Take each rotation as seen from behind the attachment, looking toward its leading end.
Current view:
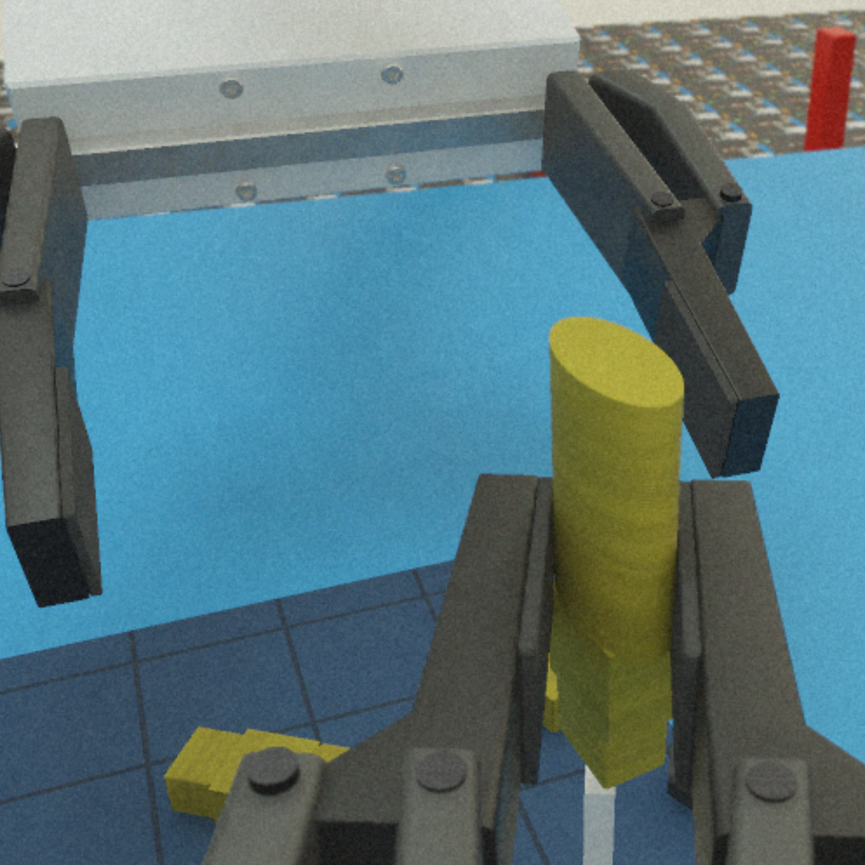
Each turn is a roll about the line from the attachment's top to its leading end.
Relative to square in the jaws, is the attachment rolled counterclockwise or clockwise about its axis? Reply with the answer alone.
Counterclockwise
